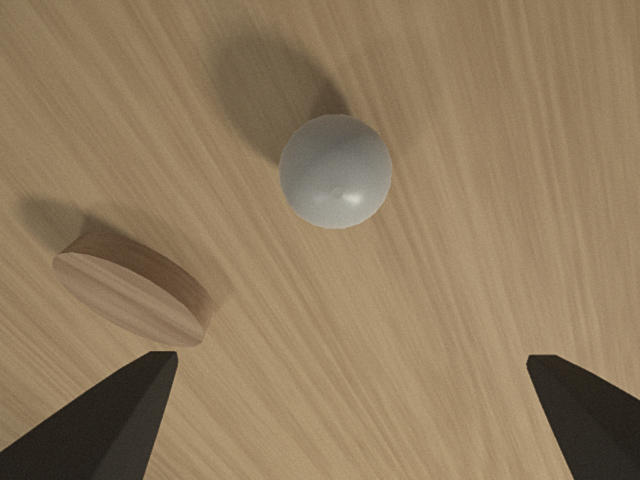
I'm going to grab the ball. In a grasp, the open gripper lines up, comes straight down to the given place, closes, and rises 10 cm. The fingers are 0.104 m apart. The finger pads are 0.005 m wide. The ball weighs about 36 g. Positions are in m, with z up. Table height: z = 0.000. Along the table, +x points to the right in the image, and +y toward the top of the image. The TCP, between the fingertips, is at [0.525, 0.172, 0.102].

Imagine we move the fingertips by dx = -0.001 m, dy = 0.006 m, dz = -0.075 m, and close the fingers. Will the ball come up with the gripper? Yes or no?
No

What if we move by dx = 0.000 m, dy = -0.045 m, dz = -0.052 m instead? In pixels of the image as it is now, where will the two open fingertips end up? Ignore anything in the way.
[229, 348] and [452, 350]

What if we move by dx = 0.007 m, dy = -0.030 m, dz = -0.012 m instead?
[220, 395] and [511, 397]
